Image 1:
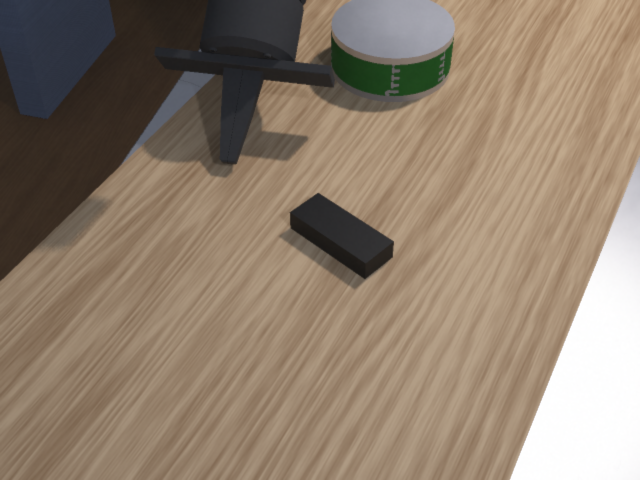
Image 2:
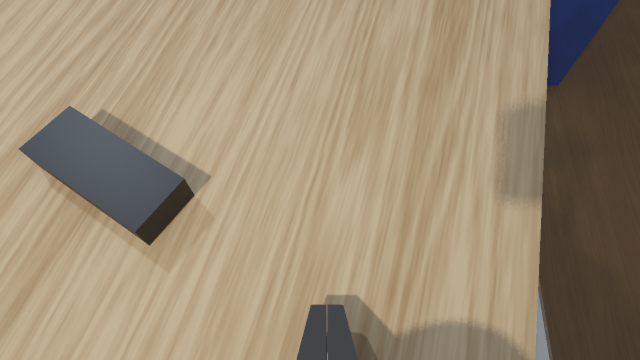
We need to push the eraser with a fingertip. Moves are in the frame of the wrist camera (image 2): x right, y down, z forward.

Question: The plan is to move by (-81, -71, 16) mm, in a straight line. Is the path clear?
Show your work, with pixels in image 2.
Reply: Path of the gripper's tip: (327, 310) to (89, 89)
Height above the table: 7 mm to 28 mm
Nothing is in the way.
Answer: Yes

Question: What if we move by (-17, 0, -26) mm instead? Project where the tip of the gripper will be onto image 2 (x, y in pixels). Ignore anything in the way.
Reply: (256, 344)
